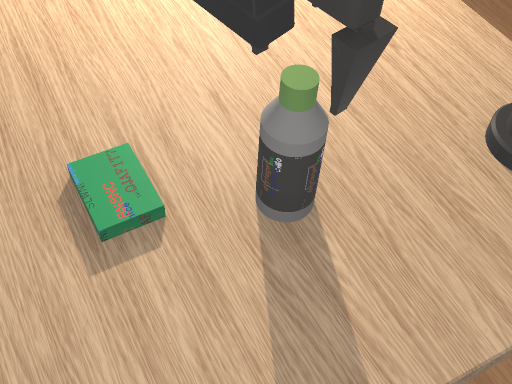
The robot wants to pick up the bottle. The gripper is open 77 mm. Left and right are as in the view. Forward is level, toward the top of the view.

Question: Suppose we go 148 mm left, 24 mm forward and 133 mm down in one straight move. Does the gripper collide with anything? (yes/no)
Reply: yes
